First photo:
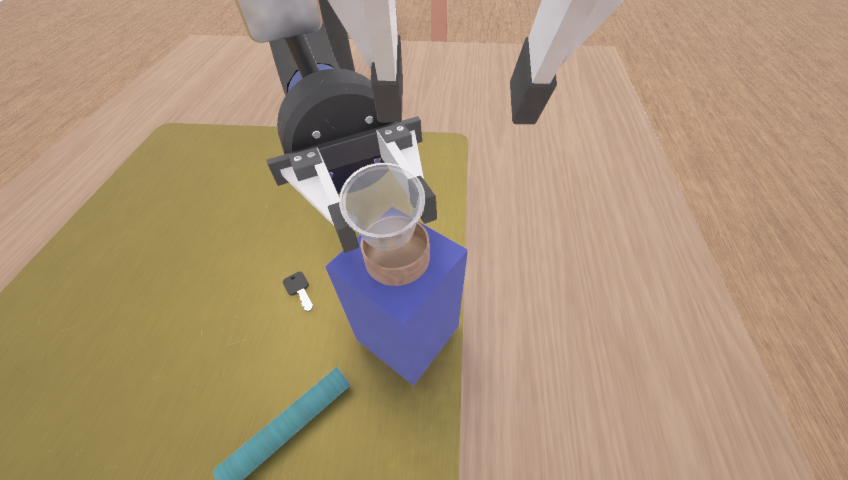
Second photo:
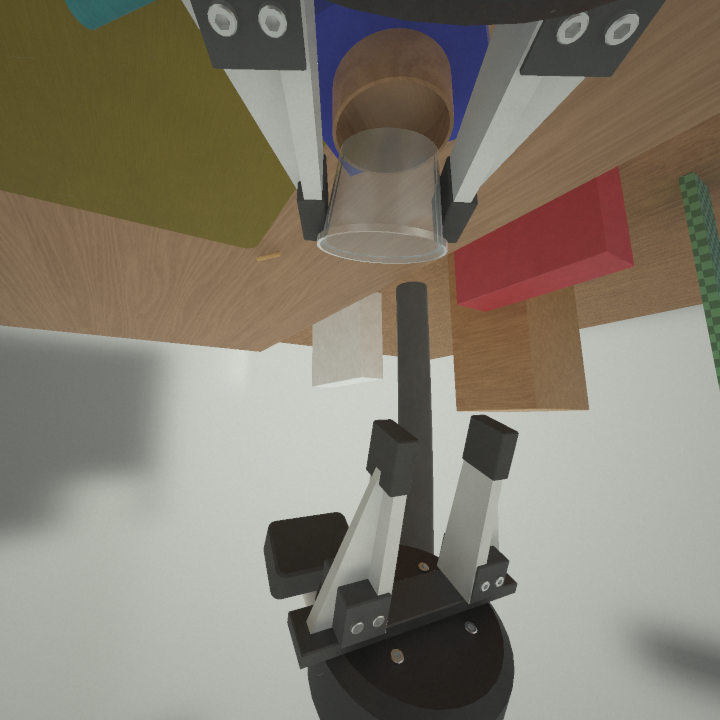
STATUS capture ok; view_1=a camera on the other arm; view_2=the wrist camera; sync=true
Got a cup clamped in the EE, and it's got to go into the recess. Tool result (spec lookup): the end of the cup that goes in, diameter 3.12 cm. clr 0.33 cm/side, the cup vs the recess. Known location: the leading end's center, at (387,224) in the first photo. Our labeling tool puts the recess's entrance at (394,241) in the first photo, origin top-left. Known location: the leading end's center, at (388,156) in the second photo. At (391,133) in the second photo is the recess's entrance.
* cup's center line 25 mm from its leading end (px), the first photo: (383,203)
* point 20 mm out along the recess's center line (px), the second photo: (393,187)
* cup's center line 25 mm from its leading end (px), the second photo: (382,235)
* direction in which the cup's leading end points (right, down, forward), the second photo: [0.08, -0.99, -0.07]
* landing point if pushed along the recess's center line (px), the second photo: (387,124)
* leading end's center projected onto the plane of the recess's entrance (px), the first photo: (389,237)

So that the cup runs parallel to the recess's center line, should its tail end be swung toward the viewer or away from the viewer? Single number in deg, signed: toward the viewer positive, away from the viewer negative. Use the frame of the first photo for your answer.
-15

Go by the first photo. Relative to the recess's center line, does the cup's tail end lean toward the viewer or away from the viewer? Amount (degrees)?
toward, 15°

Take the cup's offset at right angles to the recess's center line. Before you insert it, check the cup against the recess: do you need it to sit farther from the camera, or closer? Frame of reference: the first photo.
Closer

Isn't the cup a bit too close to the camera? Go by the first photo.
No

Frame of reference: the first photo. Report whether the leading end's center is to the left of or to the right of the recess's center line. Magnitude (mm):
left, 2.8 mm

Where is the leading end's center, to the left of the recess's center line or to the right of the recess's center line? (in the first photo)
left

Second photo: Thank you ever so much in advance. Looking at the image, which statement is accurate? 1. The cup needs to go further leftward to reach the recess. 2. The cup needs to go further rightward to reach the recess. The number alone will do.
2

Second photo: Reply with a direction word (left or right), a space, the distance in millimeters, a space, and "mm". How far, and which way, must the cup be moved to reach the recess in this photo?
right 1.3 mm
